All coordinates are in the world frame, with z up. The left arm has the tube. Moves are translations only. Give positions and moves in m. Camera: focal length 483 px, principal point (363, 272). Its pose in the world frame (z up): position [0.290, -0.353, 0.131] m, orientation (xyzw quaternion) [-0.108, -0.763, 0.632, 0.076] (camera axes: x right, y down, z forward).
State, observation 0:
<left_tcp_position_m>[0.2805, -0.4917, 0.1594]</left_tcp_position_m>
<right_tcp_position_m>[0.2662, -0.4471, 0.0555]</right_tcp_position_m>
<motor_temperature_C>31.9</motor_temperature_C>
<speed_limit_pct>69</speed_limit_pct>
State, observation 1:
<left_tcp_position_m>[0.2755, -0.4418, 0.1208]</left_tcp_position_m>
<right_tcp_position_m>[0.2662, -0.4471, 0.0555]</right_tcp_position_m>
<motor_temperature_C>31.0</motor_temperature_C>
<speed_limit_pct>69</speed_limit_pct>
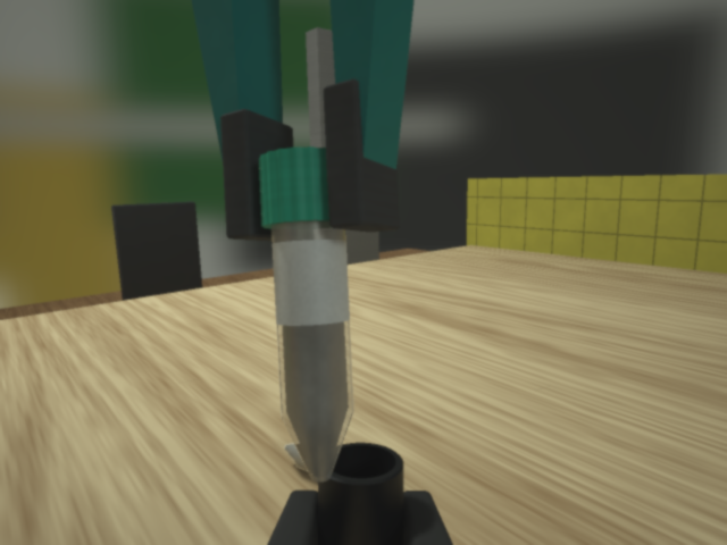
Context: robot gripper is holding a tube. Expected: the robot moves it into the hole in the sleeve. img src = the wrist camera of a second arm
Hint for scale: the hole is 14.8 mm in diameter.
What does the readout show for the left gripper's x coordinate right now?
0.2755 m
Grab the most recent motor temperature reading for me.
31.0 C
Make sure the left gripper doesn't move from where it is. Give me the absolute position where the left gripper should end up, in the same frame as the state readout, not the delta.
[0.2755, -0.4418, 0.1208]
